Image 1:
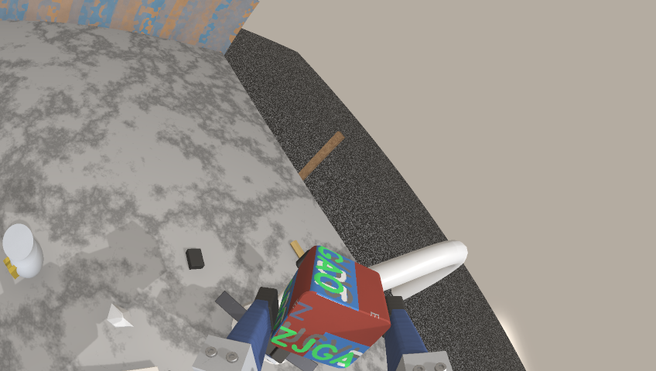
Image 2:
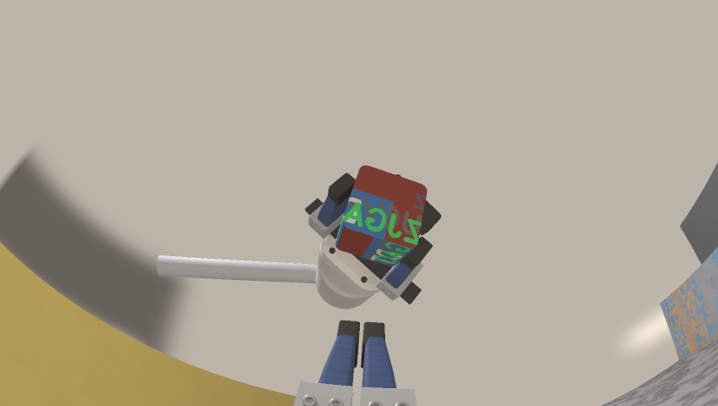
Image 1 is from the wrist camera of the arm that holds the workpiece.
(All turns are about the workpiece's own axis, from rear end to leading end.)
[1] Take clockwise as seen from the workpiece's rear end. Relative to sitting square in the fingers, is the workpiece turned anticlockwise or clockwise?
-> Clockwise
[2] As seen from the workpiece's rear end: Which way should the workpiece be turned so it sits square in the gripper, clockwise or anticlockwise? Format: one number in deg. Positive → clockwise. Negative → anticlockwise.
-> -26
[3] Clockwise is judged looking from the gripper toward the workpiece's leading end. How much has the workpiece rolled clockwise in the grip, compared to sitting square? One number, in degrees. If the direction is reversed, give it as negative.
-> 26
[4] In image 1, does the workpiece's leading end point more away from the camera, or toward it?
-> Away
